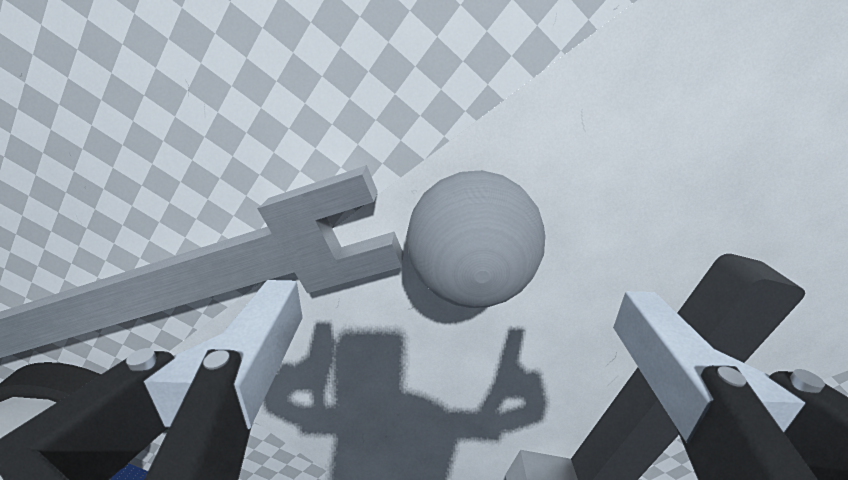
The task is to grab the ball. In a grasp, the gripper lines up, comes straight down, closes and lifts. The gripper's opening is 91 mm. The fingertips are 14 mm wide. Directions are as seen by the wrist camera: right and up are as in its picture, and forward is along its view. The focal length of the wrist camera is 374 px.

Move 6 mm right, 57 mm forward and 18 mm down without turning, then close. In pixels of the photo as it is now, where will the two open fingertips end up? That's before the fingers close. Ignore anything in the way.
(356, 320) and (564, 327)

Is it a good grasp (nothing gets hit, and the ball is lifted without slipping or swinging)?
No

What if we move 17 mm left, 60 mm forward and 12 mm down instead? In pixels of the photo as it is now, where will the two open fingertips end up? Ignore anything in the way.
(305, 305) and (509, 312)

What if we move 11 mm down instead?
(299, 339) and (618, 349)

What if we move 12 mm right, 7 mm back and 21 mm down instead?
(337, 382) and (679, 393)

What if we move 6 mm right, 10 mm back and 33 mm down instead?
(309, 434) and (661, 445)

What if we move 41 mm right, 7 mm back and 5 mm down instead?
(442, 323) and (783, 334)
